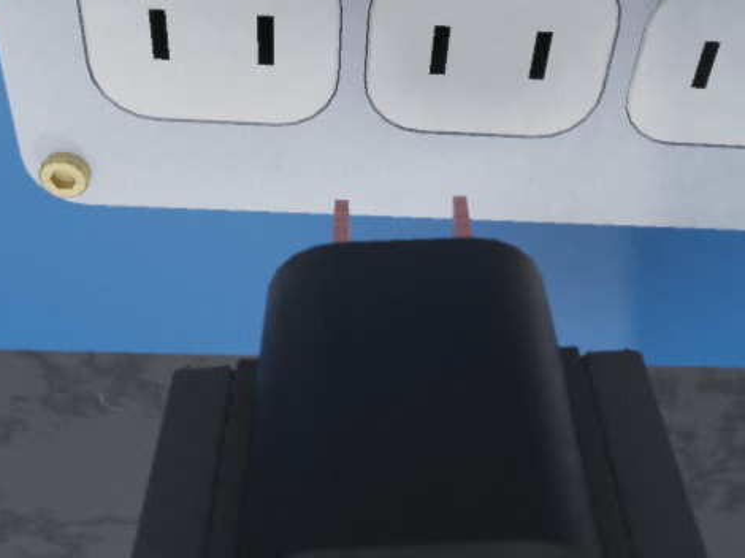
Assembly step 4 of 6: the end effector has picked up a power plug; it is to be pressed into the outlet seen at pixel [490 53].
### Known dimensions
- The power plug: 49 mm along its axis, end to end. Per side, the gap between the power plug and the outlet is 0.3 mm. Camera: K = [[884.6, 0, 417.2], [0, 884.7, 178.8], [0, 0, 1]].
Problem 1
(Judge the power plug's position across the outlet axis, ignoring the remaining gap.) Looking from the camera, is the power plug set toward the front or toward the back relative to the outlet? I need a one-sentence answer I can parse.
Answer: It is set toward the back.

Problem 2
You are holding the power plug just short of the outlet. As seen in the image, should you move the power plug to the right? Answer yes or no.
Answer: Yes

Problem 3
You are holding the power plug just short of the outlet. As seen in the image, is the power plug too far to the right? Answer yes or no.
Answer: No

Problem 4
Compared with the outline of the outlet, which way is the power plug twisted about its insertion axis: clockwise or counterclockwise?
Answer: It's twisted counterclockwise.
